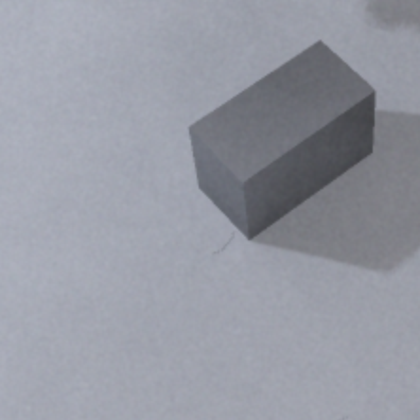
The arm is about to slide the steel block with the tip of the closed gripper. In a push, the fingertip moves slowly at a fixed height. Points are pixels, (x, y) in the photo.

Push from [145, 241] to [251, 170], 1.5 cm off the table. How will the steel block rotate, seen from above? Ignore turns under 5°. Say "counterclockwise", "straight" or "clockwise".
straight

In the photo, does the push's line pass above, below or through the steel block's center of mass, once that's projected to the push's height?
Through it

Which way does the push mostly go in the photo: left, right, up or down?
right
